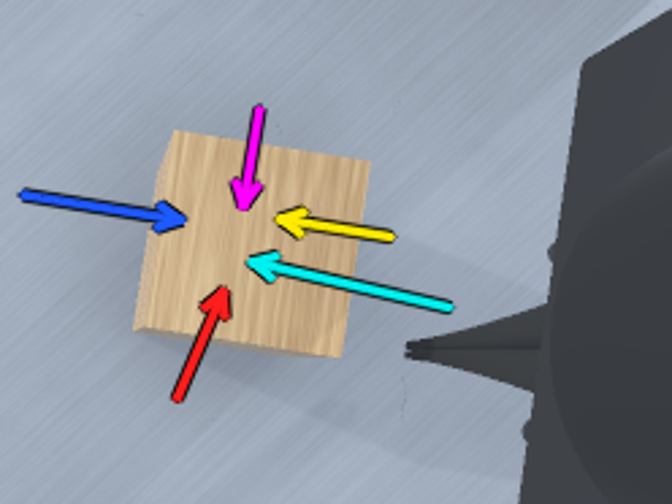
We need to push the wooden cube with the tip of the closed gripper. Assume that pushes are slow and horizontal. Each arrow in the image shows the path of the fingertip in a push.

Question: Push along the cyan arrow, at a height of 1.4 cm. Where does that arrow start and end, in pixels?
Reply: From [449, 307] to [252, 262]

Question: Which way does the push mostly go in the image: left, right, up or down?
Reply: left

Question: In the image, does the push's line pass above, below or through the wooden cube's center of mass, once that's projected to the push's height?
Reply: Through it

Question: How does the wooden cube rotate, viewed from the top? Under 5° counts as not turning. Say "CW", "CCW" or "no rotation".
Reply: no rotation
